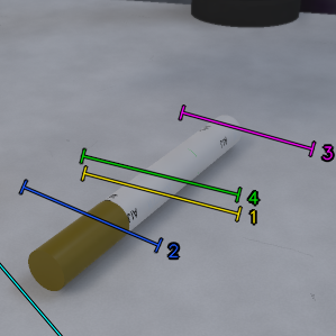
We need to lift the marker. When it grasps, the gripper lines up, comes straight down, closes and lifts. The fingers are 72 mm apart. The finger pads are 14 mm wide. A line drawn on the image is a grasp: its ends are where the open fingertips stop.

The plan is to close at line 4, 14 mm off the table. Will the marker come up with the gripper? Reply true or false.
false
